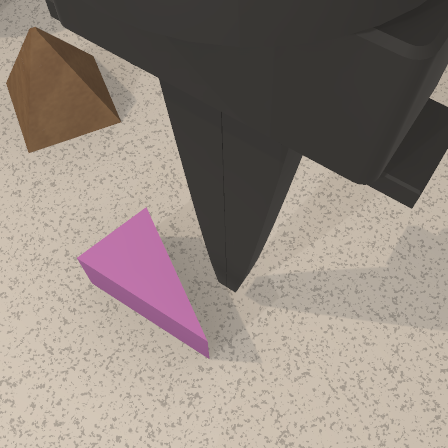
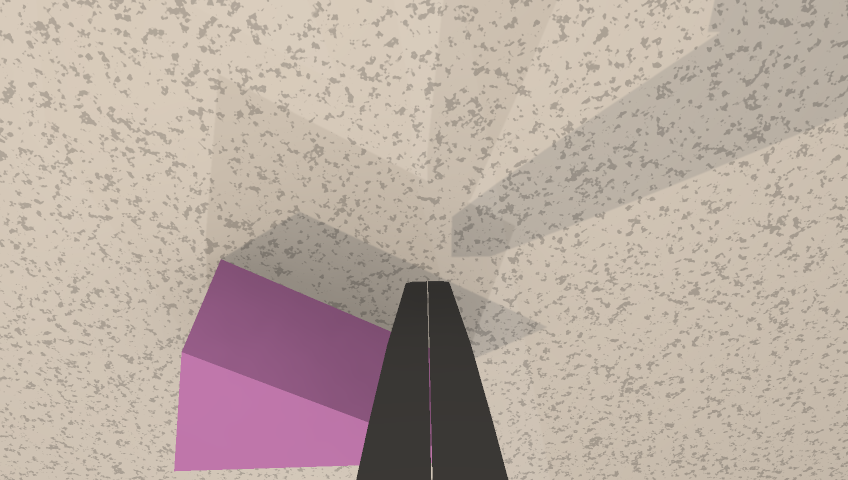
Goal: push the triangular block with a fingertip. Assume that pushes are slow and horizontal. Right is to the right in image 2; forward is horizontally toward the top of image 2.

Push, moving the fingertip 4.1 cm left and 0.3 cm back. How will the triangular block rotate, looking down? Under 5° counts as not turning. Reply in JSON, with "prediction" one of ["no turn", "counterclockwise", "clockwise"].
{"prediction": "counterclockwise"}
